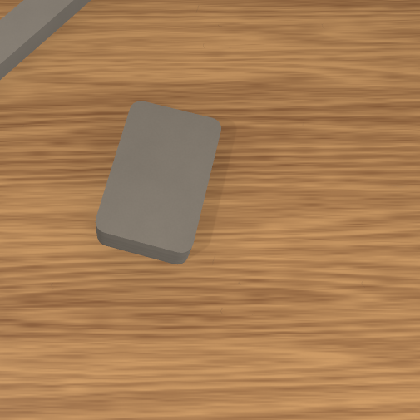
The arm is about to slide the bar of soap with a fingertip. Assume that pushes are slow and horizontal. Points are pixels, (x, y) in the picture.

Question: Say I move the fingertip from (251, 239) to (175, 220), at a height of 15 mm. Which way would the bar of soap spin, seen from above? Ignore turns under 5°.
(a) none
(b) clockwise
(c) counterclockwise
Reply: b
